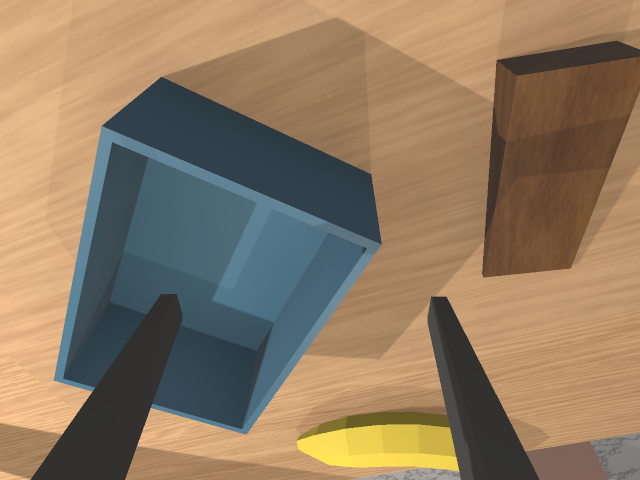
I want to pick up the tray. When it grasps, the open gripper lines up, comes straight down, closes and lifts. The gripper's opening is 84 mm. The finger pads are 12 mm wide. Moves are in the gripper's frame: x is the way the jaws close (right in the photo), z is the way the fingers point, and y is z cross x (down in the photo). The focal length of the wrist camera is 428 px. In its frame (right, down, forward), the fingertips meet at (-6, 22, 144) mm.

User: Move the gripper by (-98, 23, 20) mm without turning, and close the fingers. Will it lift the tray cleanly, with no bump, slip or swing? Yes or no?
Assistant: No

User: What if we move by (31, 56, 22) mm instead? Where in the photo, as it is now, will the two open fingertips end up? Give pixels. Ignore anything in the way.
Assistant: (286, 360) and (473, 362)

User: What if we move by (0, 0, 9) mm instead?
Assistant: (187, 286) and (424, 289)

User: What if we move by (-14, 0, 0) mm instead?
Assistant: (138, 304) and (386, 306)

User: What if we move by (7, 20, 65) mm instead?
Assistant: (241, 240) and (413, 241)

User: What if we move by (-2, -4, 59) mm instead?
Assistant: (212, 204) and (402, 205)

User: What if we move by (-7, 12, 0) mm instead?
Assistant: (166, 328) and (404, 331)

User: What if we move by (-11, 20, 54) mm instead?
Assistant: (198, 255) and (378, 256)

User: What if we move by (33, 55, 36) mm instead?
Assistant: (294, 336) and (470, 338)
